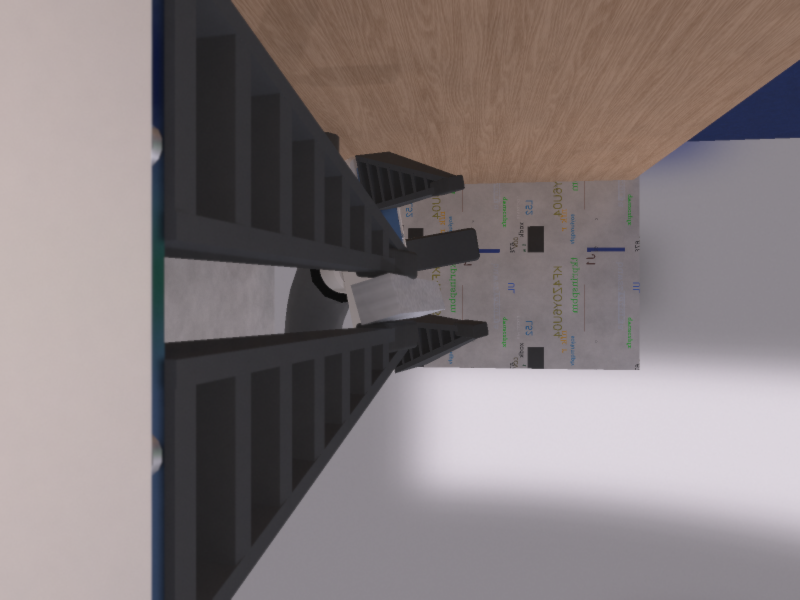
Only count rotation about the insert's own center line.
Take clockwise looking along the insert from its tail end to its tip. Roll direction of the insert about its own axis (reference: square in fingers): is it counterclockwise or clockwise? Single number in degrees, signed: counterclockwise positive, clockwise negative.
+16
